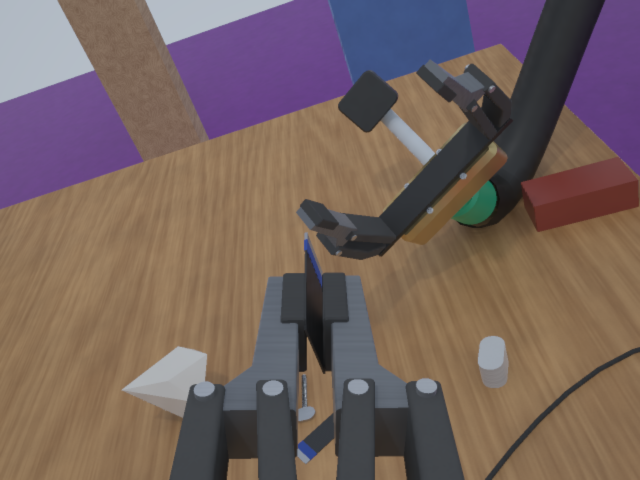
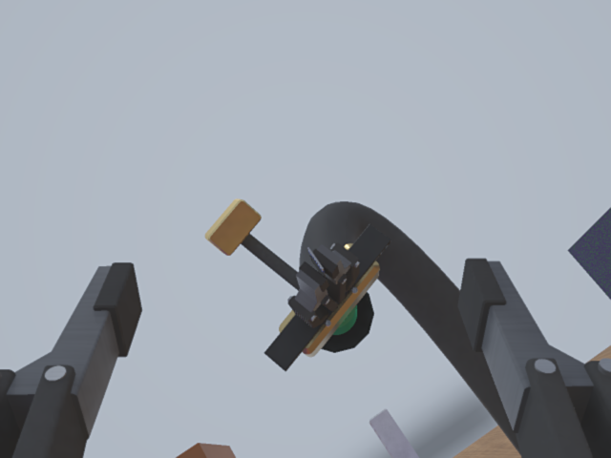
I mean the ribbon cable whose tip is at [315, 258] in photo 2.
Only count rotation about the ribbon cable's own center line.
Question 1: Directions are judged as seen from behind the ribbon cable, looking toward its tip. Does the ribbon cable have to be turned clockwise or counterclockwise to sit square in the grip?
Clockwise
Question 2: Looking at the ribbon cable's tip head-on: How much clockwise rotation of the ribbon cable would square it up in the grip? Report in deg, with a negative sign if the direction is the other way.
-17
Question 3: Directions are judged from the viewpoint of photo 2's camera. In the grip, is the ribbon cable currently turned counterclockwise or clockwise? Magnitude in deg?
Clockwise, 17 degrees
